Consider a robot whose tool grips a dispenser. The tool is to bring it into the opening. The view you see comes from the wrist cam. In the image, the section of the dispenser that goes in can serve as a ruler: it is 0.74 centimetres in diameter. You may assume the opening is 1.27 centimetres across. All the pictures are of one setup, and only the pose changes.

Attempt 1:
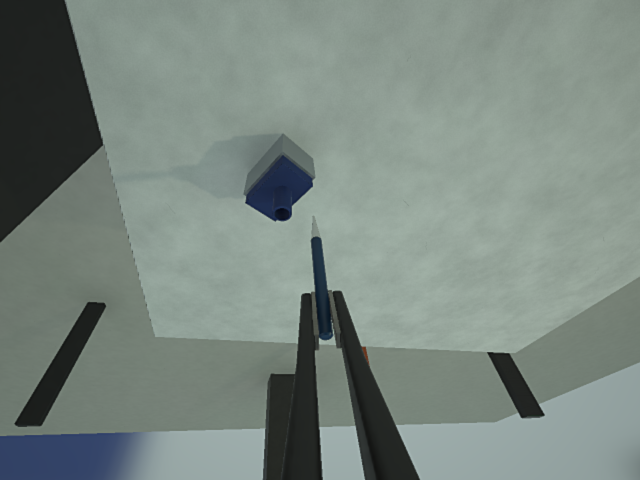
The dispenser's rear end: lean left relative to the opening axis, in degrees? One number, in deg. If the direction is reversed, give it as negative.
0
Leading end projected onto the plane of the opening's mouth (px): (313, 210)

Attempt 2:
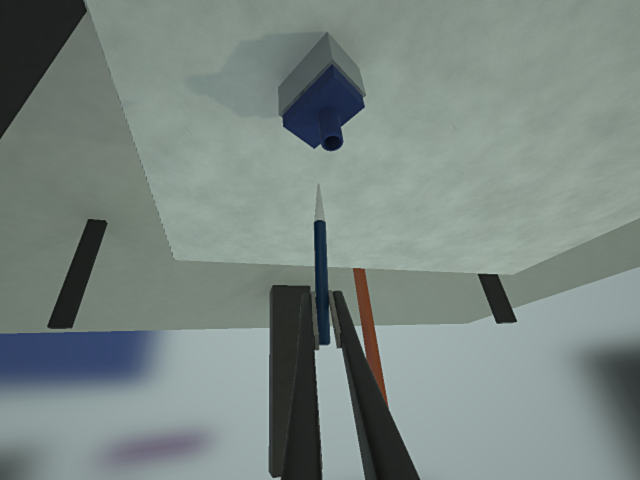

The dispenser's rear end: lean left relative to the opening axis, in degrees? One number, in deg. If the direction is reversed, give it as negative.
4
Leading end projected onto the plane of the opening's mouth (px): (315, 153)
